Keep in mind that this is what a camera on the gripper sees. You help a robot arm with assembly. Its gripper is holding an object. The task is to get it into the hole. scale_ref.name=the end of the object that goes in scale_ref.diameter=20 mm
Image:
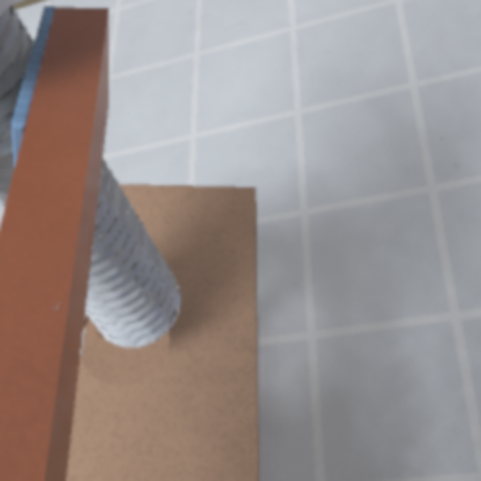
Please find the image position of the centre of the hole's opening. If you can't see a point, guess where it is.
[123, 339]

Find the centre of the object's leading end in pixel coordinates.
[138, 306]

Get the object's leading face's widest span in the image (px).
83 px

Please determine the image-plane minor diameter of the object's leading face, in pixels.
72 px

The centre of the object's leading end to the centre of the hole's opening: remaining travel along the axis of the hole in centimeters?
0.81 cm

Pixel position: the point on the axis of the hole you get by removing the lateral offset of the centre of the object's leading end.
[119, 323]

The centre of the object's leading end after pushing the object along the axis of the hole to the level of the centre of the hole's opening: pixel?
[142, 322]

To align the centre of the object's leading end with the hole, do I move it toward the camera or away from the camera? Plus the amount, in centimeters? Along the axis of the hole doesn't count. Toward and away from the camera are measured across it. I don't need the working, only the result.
toward, 0.29 cm

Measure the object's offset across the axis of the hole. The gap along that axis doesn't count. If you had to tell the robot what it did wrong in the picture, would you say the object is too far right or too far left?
I'd say it's too far right.

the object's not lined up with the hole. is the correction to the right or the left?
to the left

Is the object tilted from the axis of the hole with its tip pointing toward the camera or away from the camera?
toward

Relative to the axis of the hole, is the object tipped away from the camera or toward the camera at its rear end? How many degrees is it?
away, 3°

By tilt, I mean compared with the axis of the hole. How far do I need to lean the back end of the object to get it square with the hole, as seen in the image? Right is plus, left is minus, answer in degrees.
12°

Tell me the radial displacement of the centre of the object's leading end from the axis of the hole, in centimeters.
0.57 cm
